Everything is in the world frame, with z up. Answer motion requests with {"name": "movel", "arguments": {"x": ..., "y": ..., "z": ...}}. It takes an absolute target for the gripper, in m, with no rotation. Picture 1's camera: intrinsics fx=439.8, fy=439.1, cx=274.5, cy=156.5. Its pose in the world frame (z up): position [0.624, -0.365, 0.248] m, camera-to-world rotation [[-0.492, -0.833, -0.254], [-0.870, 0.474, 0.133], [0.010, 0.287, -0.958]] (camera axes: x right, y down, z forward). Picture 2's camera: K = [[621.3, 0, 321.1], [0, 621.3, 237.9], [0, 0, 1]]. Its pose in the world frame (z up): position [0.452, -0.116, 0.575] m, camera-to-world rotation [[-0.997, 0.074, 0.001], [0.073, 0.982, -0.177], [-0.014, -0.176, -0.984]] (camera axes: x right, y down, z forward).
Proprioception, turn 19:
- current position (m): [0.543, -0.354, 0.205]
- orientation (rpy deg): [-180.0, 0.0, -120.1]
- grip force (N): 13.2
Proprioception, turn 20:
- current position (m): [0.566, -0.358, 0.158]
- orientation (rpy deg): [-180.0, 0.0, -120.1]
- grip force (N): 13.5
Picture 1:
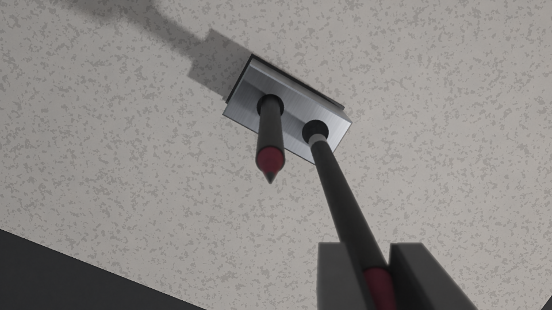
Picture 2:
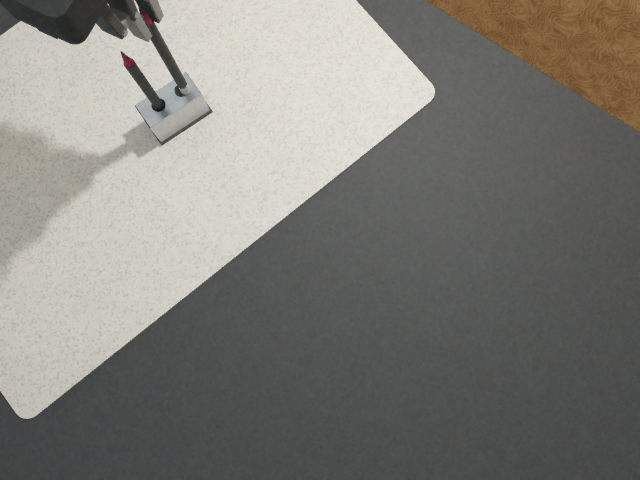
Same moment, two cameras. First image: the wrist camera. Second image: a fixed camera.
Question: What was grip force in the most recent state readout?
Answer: 13.5 N
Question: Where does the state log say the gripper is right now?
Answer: [0.566, -0.358, 0.158]
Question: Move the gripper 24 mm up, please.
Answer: {"name": "movel", "arguments": {"x": 0.566, "y": -0.358, "z": 0.182}}
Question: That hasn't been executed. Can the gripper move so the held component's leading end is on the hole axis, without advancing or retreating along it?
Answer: {"name": "movel", "arguments": {"x": 0.570, "y": -0.359, "z": 0.158}}
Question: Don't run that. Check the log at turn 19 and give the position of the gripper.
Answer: [0.543, -0.354, 0.205]
